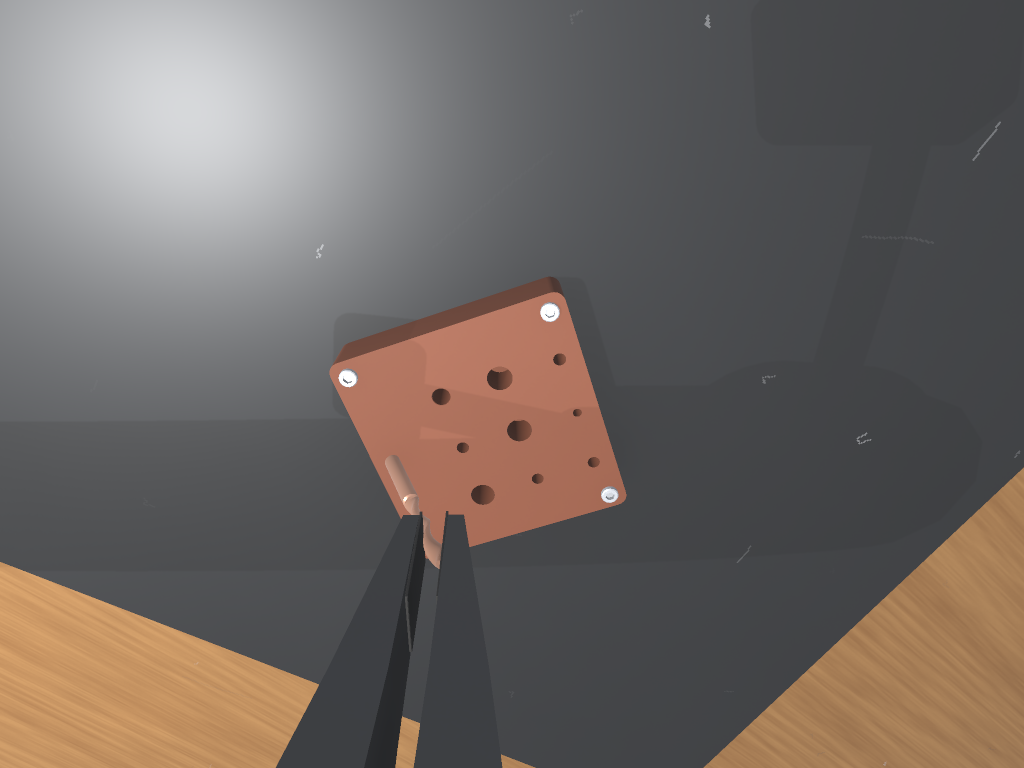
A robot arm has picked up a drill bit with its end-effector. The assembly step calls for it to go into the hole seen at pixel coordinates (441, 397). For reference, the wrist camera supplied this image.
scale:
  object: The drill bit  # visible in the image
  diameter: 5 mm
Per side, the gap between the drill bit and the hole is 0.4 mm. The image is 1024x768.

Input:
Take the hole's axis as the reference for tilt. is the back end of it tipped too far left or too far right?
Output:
right

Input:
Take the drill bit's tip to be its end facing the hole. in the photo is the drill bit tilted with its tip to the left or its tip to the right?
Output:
left

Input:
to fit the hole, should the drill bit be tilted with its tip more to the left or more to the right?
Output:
right

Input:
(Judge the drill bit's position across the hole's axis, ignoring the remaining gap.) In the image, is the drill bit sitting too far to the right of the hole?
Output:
No

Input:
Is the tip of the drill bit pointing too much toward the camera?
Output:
No

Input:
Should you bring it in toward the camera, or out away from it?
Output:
In toward the camera

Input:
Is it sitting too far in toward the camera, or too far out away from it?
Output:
Too far out away from it

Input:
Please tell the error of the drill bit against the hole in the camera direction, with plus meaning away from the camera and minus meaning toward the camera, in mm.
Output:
+26.0 mm
